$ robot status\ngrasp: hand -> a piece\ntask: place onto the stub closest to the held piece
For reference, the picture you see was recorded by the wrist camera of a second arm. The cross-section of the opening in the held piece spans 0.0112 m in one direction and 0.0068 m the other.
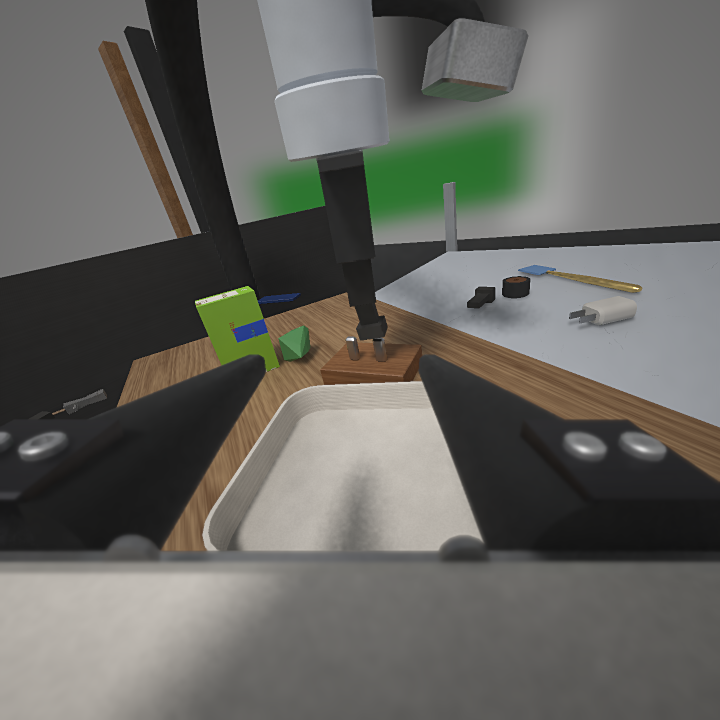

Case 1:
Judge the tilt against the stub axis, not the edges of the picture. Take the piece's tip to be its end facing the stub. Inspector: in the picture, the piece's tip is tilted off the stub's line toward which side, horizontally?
Right
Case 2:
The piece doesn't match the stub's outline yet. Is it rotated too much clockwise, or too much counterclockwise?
It's rotated too much counterclockwise.
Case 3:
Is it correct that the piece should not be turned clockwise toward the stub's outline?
No
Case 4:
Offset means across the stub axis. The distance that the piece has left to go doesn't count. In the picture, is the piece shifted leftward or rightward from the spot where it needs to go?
It's shifted leftward.
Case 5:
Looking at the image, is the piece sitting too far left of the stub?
Yes
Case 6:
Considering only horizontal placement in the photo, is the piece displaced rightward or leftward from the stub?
It's displaced leftward.
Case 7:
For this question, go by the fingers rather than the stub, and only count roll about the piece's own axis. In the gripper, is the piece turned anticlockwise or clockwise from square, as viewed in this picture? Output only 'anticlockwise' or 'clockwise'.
clockwise
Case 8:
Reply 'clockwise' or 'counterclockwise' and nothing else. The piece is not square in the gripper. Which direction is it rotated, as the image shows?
clockwise
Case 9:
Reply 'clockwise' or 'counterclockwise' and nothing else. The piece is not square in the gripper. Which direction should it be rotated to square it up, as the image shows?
counterclockwise
